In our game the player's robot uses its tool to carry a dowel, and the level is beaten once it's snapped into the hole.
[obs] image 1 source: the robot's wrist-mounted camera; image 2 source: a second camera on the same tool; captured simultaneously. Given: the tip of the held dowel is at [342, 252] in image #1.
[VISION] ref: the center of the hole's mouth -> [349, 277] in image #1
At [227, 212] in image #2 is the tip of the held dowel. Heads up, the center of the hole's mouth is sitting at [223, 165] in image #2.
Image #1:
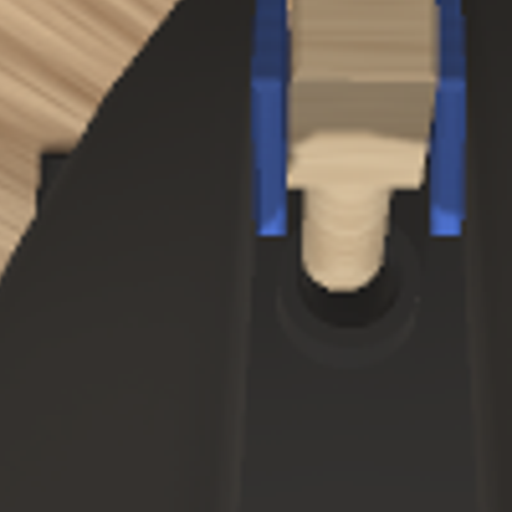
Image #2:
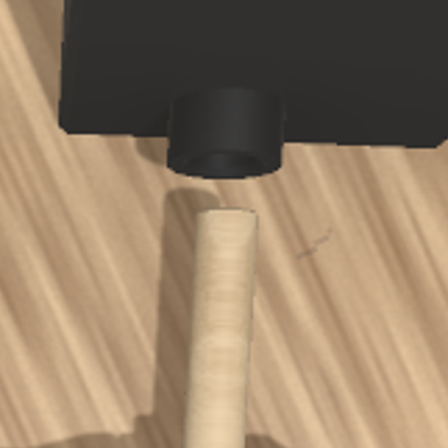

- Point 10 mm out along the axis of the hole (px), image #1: [352, 240]
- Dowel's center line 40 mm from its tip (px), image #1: [359, 61]
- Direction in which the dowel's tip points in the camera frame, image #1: [-0.04, 0.49, 0.87]
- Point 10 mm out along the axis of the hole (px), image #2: [219, 255]
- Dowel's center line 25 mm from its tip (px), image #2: [214, 436]
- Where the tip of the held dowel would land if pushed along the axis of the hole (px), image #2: [230, 166]
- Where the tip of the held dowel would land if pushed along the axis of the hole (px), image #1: [340, 271]
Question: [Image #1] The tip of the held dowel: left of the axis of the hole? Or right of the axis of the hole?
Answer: Left
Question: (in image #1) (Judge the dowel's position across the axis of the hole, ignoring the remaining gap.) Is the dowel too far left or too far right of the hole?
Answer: left
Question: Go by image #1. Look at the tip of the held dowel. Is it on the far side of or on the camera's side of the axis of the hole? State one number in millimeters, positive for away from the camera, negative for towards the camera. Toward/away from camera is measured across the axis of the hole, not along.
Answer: 0
